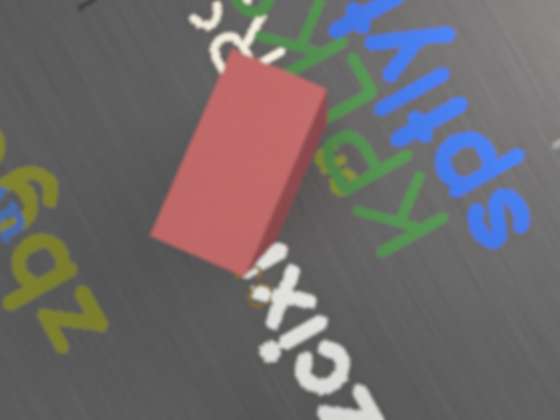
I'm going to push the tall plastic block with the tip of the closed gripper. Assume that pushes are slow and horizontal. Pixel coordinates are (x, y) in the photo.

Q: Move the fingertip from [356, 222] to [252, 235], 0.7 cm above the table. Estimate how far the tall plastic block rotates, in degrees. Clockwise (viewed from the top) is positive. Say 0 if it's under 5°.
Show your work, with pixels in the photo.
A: In the photo, it goes mostly left.
The center of mass is at [257, 166]. Projected to the push's height, it's at [268, 168].
The push's line passes below the center of mass.
Pushing left, below the center of mass, turns it clockwise.
Answer: 34
